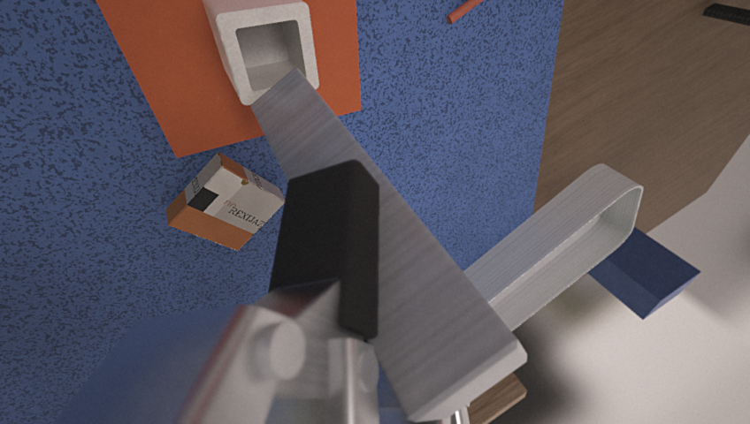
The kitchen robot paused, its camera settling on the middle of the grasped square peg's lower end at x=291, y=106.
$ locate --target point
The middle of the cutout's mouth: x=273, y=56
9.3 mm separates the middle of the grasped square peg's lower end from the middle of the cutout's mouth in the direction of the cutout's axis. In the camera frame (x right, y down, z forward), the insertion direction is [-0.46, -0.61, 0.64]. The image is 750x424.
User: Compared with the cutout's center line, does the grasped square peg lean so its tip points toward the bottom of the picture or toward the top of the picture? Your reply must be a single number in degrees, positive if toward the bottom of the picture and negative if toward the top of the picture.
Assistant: -3
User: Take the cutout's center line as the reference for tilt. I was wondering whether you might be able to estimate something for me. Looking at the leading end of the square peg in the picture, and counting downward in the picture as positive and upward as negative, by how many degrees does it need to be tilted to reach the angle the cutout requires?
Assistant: +3°
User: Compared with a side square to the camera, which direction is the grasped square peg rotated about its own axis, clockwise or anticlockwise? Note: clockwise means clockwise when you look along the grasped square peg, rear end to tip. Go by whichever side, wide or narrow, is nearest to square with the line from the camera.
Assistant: anticlockwise
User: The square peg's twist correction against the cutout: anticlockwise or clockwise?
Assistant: The twist correction is clockwise.
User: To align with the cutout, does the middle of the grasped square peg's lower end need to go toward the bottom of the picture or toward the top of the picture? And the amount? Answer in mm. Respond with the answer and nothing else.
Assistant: 11.9 mm up
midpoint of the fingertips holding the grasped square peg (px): x=369, y=217
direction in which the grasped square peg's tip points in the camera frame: [-0.45, -0.65, 0.61]
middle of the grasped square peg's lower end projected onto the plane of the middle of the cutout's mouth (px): x=282, y=94
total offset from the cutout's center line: 11.9 mm
